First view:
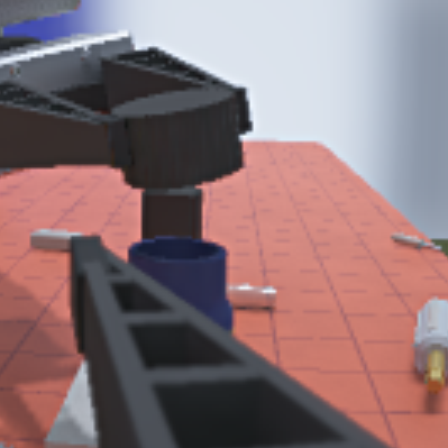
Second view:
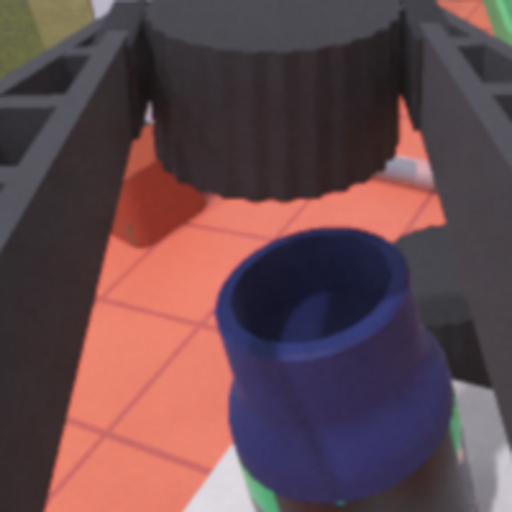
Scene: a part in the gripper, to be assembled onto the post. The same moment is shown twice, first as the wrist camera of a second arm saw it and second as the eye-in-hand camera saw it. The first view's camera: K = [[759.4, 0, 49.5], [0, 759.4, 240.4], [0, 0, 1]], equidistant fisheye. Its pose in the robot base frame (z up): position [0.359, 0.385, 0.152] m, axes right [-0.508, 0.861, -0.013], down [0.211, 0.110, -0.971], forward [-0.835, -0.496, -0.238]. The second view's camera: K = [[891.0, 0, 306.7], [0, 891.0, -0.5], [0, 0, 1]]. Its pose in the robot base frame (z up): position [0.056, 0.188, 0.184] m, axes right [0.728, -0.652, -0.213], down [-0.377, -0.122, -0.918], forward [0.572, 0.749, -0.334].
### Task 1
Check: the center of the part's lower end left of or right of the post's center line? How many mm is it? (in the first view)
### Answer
Right, 1.4 mm
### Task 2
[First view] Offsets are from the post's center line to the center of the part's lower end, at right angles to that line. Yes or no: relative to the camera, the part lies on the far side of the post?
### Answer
No
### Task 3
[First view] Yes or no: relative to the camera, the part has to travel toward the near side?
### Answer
No
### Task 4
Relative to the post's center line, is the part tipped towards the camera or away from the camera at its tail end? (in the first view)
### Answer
Towards
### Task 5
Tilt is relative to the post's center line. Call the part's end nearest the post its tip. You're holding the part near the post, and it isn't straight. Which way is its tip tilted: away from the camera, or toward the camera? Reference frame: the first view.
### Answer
away
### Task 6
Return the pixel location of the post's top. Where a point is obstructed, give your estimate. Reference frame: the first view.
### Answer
[178, 248]
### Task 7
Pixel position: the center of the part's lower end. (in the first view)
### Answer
[184, 171]
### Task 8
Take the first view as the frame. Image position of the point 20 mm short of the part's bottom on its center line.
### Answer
[174, 111]
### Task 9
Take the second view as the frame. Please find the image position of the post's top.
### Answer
[310, 284]
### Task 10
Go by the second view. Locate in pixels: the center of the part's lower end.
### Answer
[277, 137]
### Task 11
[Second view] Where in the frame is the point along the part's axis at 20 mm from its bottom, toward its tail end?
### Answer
[274, 24]
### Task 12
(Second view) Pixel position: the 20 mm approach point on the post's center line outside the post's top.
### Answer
[284, 185]
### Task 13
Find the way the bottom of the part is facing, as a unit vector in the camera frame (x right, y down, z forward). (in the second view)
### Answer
[0.01, 0.95, 0.33]
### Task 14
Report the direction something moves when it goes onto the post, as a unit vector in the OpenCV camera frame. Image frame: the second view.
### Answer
[0.21, 0.92, 0.33]
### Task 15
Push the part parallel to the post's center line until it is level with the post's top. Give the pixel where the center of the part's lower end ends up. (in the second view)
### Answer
[311, 271]
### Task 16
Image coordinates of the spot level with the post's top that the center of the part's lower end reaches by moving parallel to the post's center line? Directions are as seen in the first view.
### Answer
[182, 251]
